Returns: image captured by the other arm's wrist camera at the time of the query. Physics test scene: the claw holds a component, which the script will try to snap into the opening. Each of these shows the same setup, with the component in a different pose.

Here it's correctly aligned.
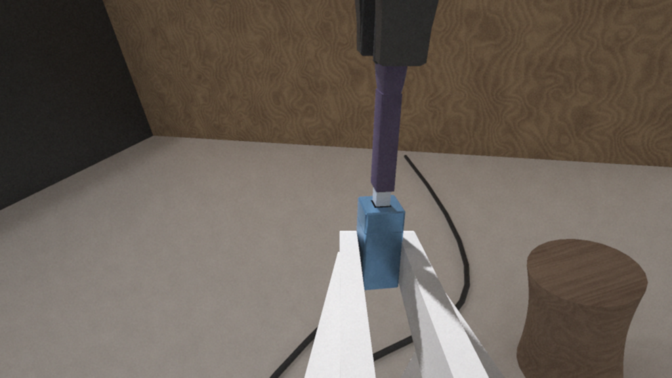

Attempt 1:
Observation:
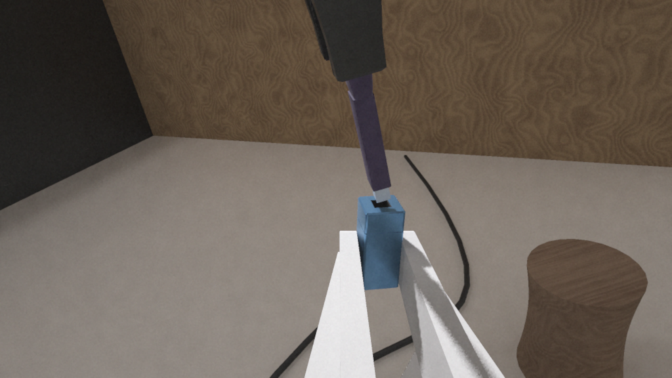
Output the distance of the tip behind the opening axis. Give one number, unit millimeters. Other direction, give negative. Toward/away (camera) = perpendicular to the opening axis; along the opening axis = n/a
0.0
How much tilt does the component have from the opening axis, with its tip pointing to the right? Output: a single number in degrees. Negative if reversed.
13

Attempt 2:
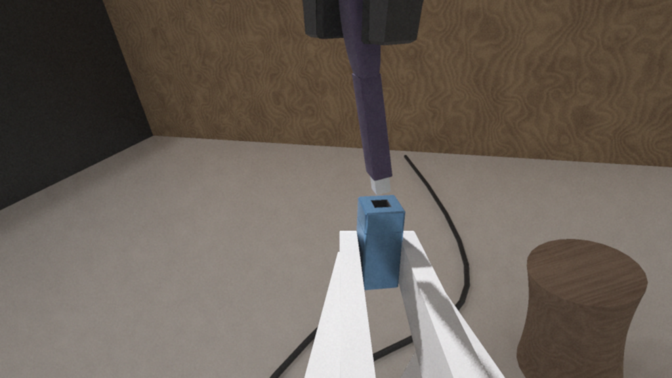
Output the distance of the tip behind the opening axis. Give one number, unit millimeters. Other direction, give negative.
-3.3
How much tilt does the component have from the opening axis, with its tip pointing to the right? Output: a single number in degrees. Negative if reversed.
10

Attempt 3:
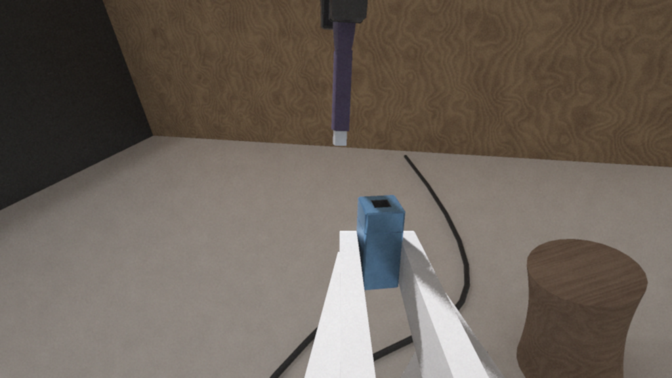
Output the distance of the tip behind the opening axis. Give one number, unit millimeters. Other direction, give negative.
30.4
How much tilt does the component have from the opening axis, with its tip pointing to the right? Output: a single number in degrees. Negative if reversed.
0

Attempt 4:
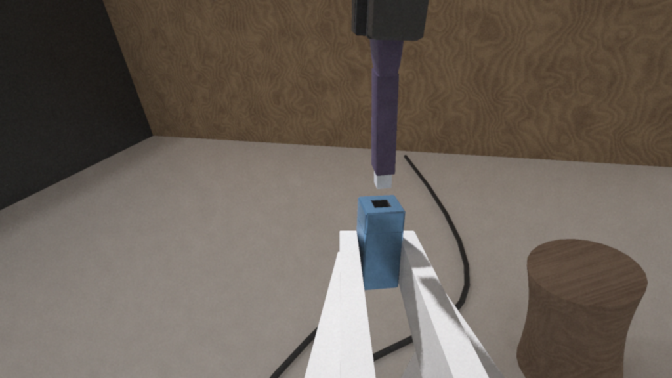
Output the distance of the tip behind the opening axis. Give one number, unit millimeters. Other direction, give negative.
-0.2
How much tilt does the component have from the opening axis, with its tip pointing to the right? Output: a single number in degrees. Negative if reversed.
2

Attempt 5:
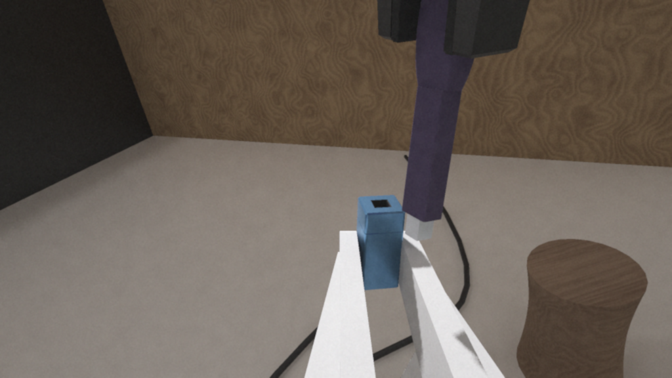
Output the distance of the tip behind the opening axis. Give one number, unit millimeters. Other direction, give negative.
-24.8
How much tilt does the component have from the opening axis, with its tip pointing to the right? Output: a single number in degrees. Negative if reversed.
-2

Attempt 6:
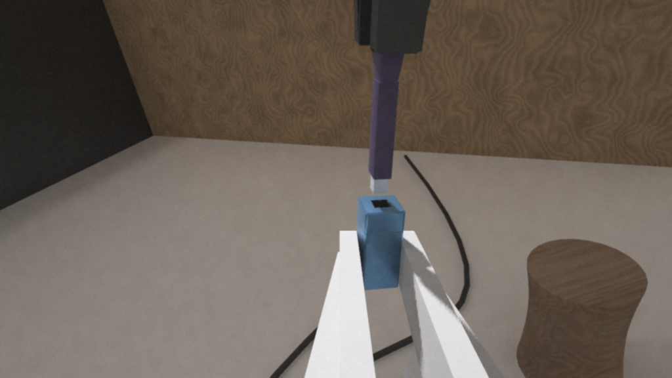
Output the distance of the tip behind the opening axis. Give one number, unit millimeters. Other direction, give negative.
3.3
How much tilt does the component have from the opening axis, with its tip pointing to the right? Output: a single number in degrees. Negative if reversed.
0

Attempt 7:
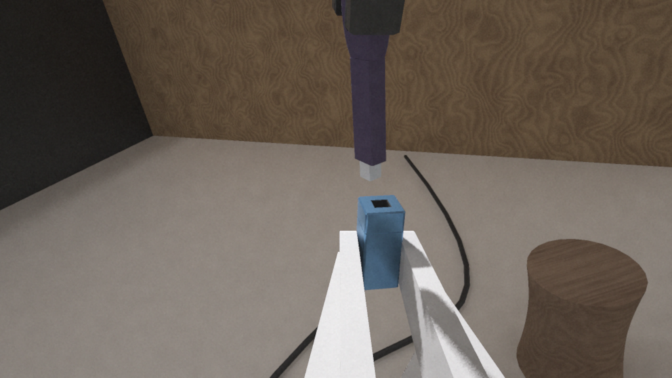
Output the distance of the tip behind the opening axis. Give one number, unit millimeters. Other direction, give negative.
-1.7
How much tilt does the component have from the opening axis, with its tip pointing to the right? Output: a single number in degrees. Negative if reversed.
4
